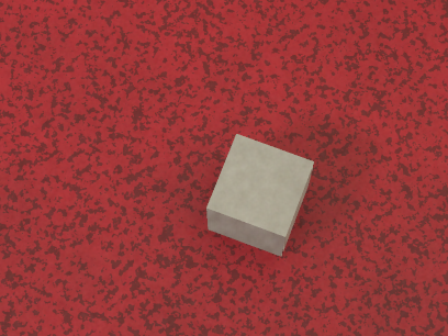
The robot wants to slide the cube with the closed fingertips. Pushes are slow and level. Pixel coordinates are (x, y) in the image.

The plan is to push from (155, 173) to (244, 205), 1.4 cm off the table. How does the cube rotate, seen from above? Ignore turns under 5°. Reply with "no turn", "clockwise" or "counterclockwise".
counterclockwise
